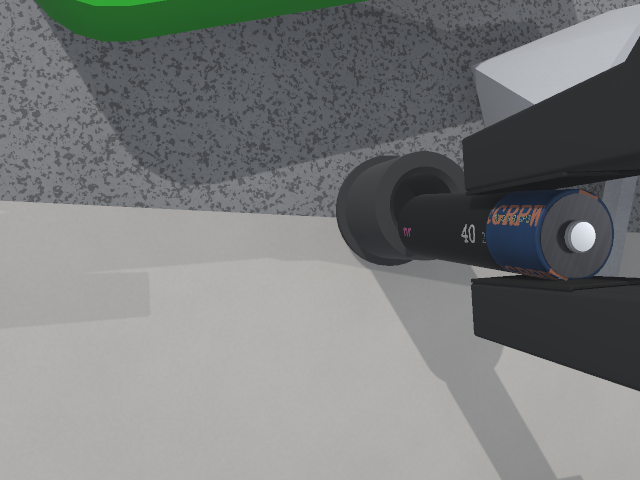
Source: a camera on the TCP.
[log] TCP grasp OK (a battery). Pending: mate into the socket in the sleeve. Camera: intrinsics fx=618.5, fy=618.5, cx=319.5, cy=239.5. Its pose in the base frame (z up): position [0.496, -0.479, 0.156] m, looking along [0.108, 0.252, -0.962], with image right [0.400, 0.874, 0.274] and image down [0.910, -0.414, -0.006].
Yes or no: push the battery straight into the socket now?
No. Tilt the battery's back end 4° up in the image, pivoting on its tip. Move the battery 4.5 mm up in the image and 2.1 mm away from the camera. Then push it straight in.
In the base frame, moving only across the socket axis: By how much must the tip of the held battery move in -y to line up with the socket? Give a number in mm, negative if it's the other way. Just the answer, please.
-3.4
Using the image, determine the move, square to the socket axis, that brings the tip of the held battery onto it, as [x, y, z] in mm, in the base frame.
[-3.6, 3.4, 0.0]
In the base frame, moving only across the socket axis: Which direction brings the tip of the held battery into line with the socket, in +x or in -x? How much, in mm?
-x, 3.6 mm
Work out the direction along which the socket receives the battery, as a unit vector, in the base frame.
[0.00, 0.00, -1.00]
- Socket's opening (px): (426, 205)
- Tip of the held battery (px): (425, 225)
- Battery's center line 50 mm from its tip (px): (577, 236)
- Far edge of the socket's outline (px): (456, 202)
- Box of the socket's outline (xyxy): [395, 172, 456, 239]
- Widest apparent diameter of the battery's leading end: 63 px
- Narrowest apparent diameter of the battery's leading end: 56 px
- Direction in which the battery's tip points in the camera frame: [-0.29, -0.05, 0.95]
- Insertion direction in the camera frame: [-0.27, 0.01, 0.96]
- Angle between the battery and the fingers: 5°
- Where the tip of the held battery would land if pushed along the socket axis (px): (420, 225)
